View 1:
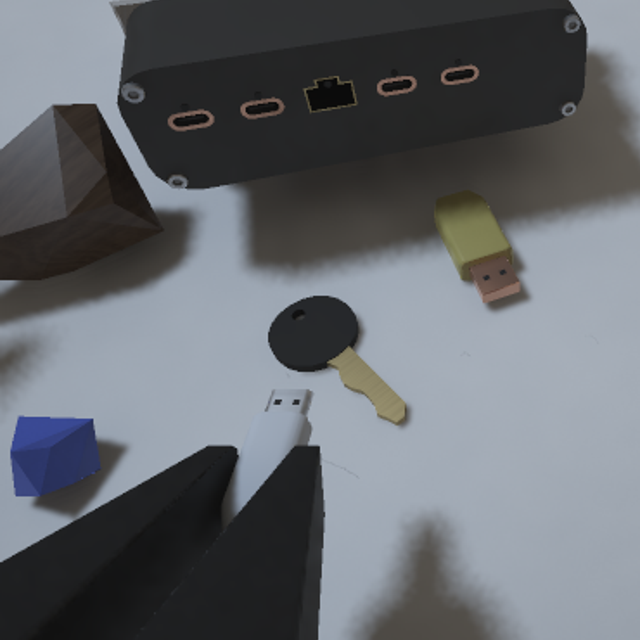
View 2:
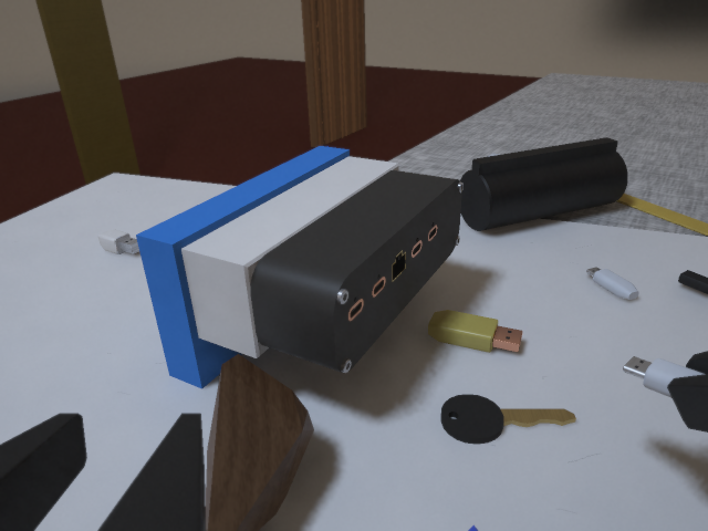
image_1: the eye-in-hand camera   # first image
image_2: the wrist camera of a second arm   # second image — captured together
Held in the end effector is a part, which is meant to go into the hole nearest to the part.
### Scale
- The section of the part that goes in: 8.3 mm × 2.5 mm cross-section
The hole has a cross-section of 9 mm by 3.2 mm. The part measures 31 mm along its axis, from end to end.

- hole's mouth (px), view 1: [262, 108]
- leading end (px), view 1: [293, 392]
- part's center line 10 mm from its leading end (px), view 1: [279, 435]
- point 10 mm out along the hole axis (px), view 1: [264, 130]
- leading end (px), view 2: [628, 363]
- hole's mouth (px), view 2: [378, 286]
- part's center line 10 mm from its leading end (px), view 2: [660, 375]
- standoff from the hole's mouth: 90 mm
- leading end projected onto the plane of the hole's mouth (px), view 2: [378, 297]
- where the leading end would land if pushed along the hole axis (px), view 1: [265, 122]

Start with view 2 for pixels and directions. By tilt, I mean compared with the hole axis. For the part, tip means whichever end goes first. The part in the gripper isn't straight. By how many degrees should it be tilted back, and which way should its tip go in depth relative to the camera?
18°, tip toward the camera

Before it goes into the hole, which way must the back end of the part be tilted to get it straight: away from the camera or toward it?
The back end must be tilted 18° away from the camera.

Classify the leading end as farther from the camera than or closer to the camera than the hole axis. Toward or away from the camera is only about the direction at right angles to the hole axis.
farther

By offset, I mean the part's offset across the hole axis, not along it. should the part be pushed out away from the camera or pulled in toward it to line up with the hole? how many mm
pulled in toward the camera, 2 mm

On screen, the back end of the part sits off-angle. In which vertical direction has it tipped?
Down

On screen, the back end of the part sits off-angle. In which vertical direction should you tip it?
Up

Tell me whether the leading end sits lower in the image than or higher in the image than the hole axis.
lower

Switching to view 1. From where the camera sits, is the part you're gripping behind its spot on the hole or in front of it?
Behind

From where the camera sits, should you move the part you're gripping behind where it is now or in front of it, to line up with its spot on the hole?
In front
